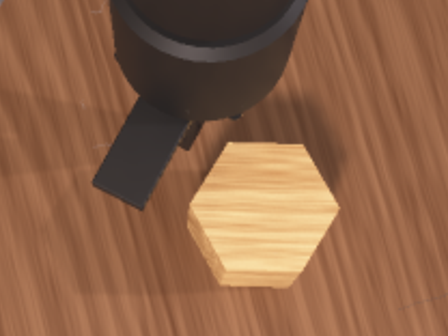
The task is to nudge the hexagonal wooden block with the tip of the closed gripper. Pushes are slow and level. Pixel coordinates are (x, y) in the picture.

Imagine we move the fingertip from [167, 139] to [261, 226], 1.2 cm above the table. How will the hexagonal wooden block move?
It slides along with almost no turn.
